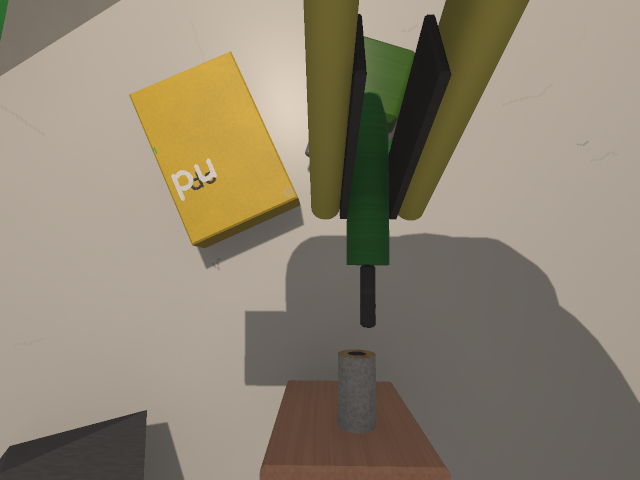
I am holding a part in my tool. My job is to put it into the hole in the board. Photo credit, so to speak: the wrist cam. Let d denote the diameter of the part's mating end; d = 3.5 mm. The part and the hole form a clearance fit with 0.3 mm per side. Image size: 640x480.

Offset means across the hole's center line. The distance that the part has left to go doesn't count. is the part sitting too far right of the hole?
yes
